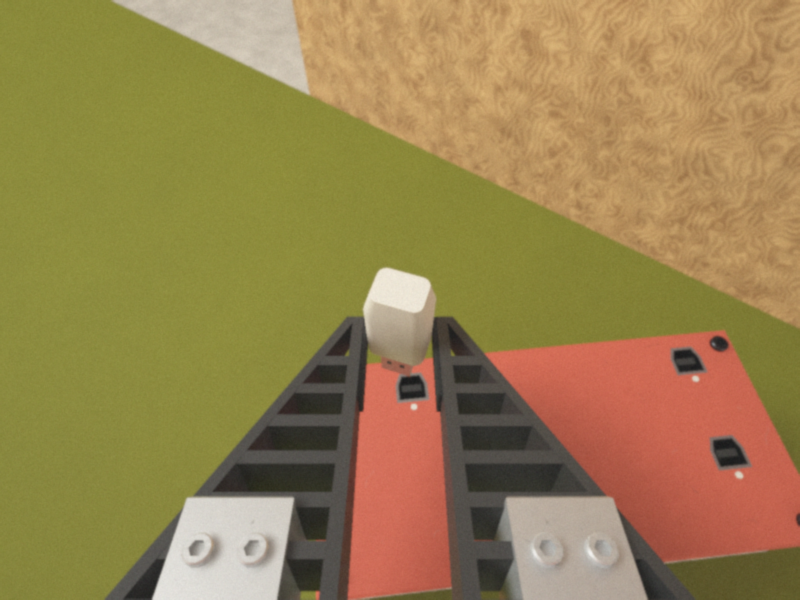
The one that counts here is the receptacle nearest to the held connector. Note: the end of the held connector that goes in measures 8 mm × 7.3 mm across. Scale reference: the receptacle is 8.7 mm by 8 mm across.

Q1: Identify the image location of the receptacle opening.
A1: (411, 387)

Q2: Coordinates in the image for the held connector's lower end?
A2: (399, 360)

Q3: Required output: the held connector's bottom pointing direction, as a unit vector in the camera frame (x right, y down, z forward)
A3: [0.00, 0.50, 0.86]

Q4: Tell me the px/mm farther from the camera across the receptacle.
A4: 2.9

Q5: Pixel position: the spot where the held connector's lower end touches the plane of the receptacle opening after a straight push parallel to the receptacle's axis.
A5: (400, 398)

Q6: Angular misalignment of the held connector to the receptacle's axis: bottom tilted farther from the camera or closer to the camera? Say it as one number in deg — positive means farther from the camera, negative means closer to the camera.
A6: 1

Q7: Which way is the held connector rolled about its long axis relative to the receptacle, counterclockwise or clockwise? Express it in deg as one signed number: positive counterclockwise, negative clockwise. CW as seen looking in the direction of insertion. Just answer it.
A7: -24

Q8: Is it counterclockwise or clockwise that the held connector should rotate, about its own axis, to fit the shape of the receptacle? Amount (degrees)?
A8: counterclockwise, 24°

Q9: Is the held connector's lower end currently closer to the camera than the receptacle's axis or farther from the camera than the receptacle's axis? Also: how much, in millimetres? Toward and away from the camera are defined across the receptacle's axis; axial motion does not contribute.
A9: closer, 3.9 mm

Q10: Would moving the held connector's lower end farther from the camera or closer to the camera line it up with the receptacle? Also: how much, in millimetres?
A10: farther, 3.9 mm
